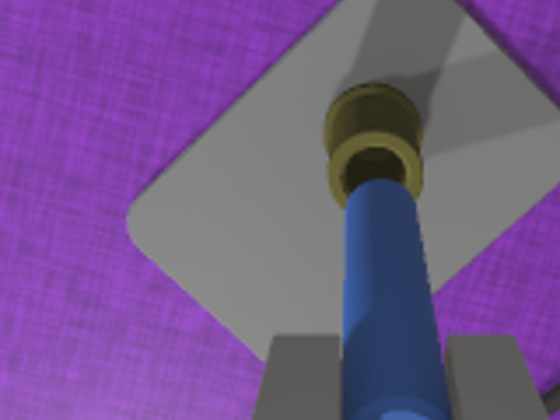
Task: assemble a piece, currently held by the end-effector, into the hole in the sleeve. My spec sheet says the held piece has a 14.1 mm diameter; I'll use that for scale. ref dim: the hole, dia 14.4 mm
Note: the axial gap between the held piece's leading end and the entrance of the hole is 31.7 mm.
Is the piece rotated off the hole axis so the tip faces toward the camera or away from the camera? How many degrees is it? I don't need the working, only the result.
0°
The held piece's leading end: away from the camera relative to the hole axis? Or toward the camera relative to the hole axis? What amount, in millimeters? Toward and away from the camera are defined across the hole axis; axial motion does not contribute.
toward, 5 mm
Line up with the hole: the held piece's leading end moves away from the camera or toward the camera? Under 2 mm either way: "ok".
away
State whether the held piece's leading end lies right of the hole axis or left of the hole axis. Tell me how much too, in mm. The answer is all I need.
right, 1 mm
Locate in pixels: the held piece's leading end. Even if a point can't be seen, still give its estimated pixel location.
(380, 210)
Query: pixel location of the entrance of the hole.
(375, 177)
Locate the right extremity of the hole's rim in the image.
(406, 175)
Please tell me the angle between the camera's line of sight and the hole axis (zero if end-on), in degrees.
20°
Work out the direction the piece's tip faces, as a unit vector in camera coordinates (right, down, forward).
[0.00, -0.23, 0.97]
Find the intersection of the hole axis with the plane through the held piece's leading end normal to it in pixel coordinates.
(379, 232)
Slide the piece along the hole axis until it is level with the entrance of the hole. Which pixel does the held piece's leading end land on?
(377, 158)
